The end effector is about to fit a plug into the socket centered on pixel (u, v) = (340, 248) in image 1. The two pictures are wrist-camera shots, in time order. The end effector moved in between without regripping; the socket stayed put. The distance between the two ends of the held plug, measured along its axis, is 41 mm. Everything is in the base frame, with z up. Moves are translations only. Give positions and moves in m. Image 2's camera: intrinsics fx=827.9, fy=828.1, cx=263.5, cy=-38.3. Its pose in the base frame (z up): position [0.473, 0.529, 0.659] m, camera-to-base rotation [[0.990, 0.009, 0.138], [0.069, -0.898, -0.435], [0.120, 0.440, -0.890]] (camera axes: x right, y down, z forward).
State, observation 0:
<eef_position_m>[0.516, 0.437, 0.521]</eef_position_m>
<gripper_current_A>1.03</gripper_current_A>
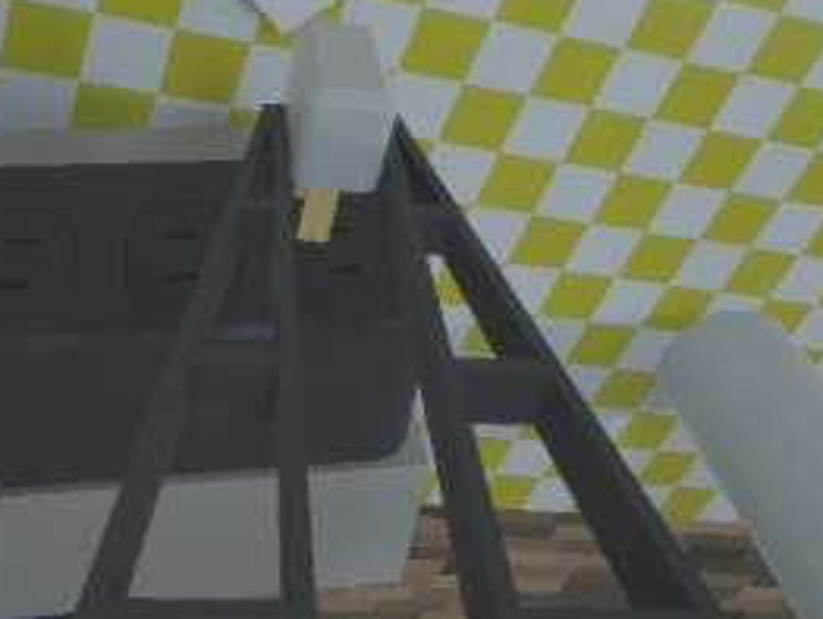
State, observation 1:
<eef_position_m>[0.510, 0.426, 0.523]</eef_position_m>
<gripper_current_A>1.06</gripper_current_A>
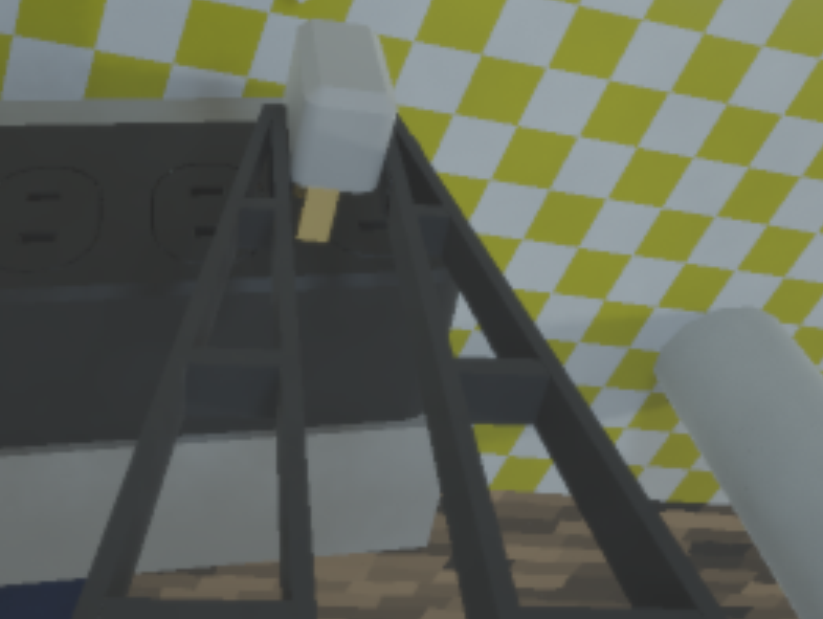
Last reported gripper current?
1.06 A

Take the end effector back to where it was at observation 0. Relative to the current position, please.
[0.006, 0.011, -0.002]
